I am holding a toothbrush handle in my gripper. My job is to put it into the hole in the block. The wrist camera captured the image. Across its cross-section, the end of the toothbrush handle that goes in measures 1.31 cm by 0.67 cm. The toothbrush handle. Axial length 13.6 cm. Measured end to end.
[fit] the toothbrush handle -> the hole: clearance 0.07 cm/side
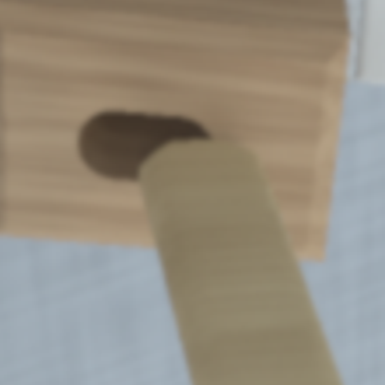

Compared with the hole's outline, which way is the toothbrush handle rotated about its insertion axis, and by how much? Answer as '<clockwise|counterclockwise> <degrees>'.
counterclockwise 4

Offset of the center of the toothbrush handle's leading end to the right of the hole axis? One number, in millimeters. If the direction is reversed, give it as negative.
5.2

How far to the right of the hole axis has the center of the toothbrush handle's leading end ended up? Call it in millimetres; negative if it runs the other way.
5.2

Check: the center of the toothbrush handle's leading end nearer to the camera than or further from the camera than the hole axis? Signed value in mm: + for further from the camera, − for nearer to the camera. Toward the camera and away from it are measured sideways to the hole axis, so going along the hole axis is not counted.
0.2

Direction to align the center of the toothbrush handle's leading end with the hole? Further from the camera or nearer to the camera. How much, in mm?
0.2 mm nearer

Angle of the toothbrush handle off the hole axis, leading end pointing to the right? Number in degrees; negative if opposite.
-10

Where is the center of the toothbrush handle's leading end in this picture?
(196, 157)

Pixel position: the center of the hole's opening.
(146, 148)

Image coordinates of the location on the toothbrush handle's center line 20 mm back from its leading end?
(227, 257)

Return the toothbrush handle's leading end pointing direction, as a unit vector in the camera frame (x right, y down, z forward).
[-0.24, -0.65, 0.72]

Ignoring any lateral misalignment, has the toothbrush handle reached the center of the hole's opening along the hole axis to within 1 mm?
yes

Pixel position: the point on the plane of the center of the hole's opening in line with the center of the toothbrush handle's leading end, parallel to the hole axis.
(196, 154)
